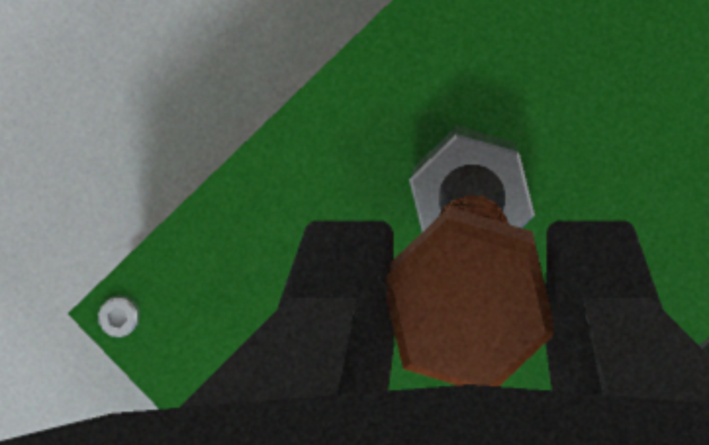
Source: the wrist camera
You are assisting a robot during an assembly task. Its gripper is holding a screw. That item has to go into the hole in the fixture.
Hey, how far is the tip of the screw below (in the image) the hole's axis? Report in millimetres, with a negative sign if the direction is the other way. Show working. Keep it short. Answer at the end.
Tip at [472, 232], hole at [472, 198]
Gap along the axis ≈ 39.6 mm
Pushed straight in, it lands at [471, 172]
Its miss has a component of 25.7 px toward the top of the picture
Scale that way ≈ 7.33 px/mm
Offset = 25.7 / 7.33 = 3.5 mm
Answer: -3.5
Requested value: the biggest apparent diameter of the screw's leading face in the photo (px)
75
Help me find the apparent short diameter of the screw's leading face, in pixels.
74
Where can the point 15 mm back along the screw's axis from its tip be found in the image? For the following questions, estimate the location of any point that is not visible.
[470, 268]
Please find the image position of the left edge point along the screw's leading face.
[434, 232]
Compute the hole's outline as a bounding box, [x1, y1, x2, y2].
[438, 164, 505, 231]
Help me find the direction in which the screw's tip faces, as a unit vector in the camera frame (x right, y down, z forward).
[0.01, 0.00, 1.00]
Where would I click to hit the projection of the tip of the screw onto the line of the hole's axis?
[472, 266]
